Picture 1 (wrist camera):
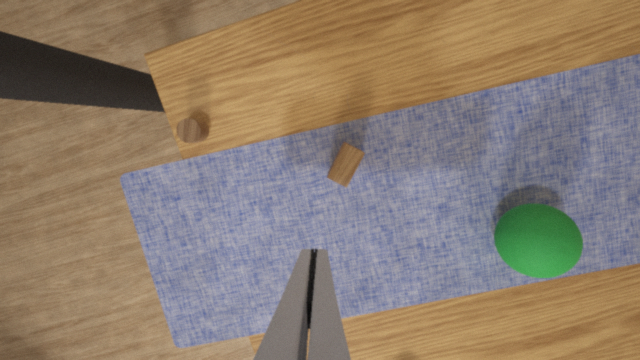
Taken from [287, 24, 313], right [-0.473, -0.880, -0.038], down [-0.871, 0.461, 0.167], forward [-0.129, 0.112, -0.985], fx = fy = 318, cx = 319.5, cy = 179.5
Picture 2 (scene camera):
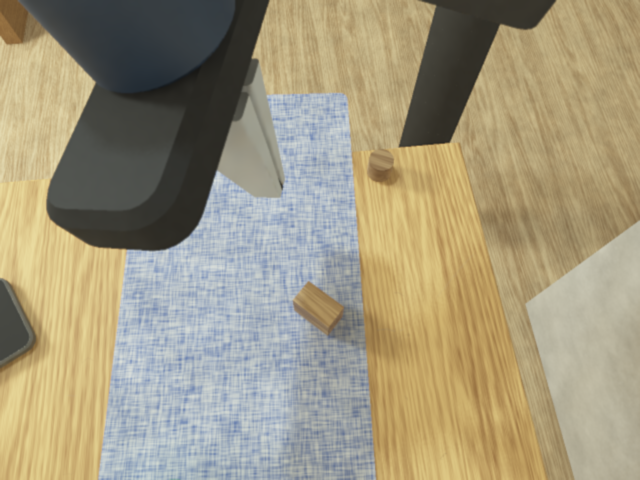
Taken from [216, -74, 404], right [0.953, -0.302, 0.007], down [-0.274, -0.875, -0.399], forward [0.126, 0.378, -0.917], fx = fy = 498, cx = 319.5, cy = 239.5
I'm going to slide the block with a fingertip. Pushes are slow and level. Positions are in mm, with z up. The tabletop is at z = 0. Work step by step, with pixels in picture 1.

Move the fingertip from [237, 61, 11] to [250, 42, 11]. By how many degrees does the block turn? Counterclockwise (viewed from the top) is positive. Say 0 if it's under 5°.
Center of mass: [345, 163]
Path: [322, 190] to [333, 169]
Looking along the push, its line passes 7 mm left of the center of mass.
Pushing on the left turns it clockwise.
Answer: -15
